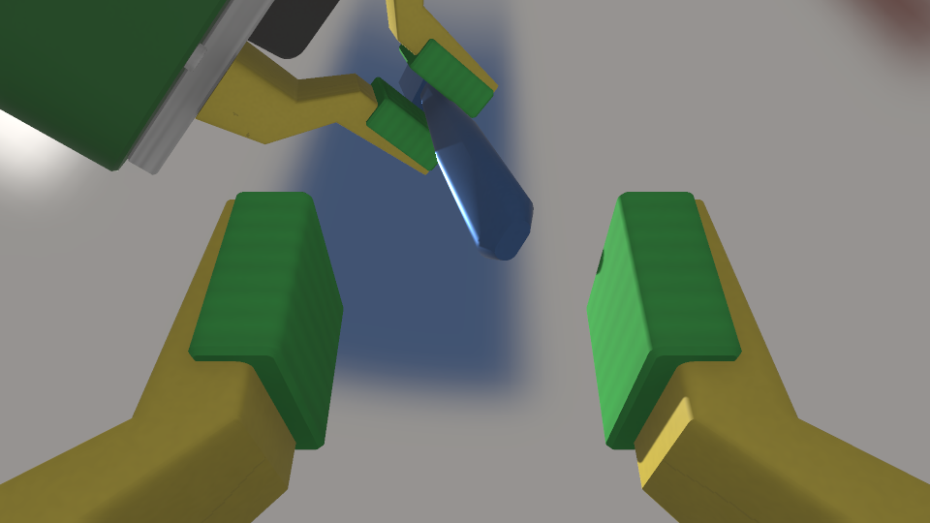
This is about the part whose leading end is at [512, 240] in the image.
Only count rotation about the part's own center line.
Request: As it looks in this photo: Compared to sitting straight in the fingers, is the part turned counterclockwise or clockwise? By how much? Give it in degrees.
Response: 11° counterclockwise
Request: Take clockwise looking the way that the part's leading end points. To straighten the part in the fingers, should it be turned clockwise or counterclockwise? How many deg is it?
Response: 11° counterclockwise
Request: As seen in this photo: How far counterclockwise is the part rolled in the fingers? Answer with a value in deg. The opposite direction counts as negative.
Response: 11
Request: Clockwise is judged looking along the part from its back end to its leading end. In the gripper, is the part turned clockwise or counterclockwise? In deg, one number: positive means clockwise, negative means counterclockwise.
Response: 11
